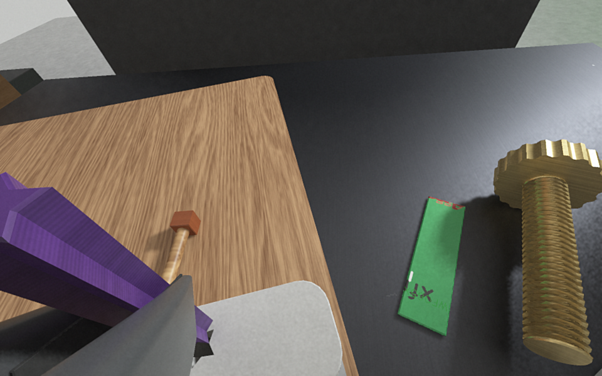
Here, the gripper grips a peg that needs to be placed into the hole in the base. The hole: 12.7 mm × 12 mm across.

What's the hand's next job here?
Tilt the peg's tail end 7 deg to the far side, pivoting on its tip. Turn it 13 deg counterclockwise, as seen from its tail end. Move the peg 3.5 mm toward the bottom of the picture and 1.6 mm to the near side. Then push it straight in.
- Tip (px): [197, 331]
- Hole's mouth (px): [198, 345]
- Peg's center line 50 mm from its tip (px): [113, 284]
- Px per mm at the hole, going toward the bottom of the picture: 3.7
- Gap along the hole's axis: 2.4 mm
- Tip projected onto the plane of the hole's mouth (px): [200, 333]
